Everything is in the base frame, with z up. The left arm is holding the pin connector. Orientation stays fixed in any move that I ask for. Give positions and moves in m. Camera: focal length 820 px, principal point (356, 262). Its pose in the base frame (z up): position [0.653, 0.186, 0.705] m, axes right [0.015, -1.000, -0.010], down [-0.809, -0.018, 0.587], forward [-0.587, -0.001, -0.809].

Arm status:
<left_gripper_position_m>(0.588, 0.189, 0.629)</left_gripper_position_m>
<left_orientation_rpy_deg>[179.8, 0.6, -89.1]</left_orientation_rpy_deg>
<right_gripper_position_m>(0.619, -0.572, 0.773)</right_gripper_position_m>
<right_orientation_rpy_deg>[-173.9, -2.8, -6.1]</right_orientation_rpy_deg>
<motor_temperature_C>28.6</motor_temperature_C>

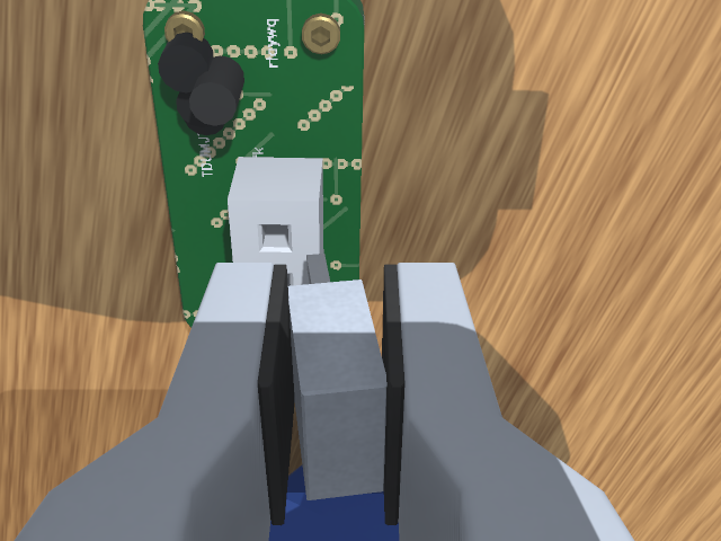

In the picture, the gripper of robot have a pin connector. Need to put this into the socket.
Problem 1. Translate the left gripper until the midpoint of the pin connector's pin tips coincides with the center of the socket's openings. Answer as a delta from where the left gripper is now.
(0.002, 0.006, -0.002)

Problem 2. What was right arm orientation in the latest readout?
[-173.9, -2.8, -6.1]

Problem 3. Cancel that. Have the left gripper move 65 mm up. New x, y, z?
(0.588, 0.189, 0.694)
